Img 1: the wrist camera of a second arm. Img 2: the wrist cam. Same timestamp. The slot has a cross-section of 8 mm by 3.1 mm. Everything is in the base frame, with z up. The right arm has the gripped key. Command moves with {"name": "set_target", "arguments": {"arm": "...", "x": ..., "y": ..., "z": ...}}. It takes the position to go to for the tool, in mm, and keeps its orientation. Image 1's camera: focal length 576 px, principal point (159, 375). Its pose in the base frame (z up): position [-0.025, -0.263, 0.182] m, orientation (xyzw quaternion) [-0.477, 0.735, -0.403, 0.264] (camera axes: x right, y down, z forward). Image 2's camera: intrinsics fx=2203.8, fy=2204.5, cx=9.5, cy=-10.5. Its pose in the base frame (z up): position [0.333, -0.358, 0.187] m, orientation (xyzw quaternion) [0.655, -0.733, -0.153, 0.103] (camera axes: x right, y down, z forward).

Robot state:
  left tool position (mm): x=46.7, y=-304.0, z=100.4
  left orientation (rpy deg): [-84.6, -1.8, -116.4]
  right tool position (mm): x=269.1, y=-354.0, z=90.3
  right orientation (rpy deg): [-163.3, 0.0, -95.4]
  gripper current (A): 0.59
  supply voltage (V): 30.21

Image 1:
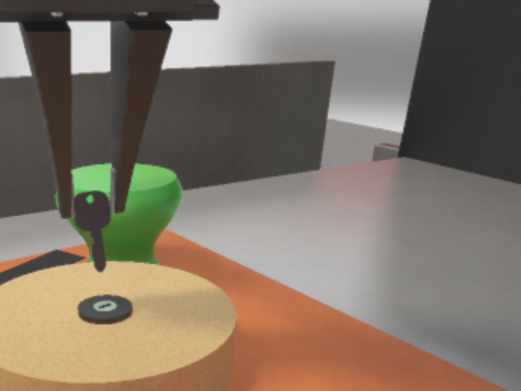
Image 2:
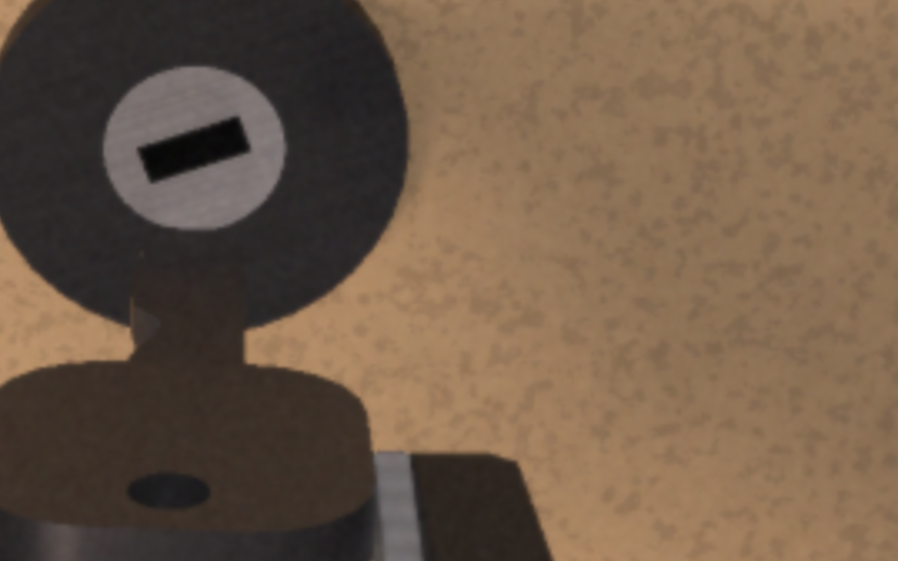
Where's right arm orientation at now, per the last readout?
[-163.3, 0.0, -95.4]
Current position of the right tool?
x=269.1, y=-354.0, z=90.3
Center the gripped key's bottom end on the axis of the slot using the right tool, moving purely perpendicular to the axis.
{"name": "set_target", "arguments": {"arm": "right", "x": 266.5, "y": -354.7, "z": 90.3}}
